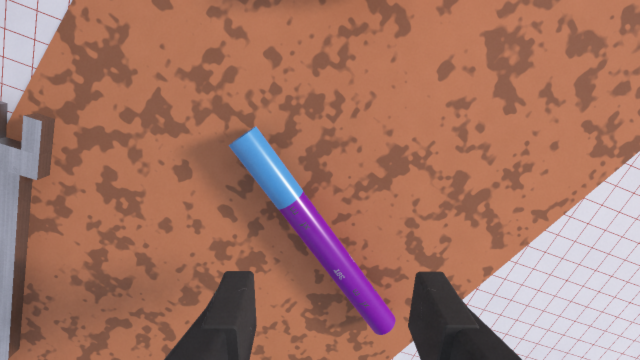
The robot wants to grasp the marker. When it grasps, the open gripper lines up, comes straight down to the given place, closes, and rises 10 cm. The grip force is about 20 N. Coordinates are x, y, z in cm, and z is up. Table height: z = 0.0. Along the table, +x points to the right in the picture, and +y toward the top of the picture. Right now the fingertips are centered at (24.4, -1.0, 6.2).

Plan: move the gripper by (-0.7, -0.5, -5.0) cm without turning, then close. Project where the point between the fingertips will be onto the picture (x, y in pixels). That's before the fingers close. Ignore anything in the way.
(314, 243)

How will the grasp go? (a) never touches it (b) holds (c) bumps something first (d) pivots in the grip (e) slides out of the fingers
e

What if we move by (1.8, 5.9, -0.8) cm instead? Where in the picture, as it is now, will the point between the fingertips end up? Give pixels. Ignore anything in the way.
(388, 140)

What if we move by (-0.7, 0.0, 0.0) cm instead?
(315, 299)

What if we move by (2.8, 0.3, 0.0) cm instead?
(407, 291)

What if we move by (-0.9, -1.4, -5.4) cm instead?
(310, 253)
